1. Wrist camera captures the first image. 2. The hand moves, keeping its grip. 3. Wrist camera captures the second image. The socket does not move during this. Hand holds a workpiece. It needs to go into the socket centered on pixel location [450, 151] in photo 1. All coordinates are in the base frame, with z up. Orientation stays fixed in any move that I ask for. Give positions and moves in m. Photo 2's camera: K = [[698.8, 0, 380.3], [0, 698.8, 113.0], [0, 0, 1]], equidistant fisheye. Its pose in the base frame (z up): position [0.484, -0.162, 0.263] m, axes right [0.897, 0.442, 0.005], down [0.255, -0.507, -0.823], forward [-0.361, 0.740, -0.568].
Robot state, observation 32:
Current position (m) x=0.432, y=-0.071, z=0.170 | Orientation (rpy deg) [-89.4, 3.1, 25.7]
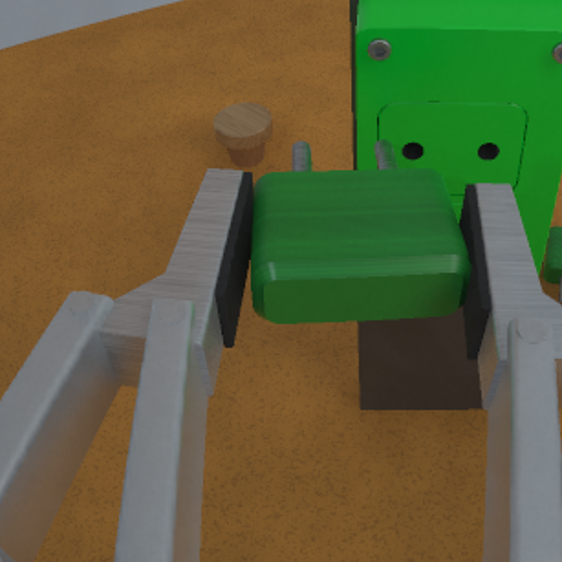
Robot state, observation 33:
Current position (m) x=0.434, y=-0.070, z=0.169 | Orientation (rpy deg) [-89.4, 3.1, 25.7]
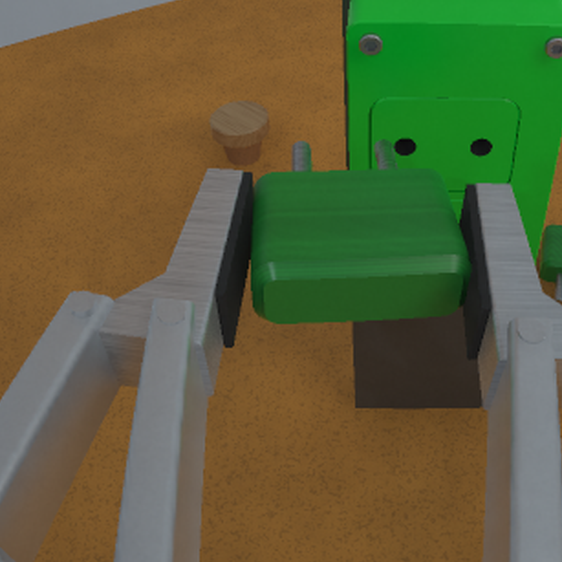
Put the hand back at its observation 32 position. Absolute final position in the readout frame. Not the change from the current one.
x=0.432, y=-0.071, z=0.170

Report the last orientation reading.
[-89.4, 3.1, 25.7]
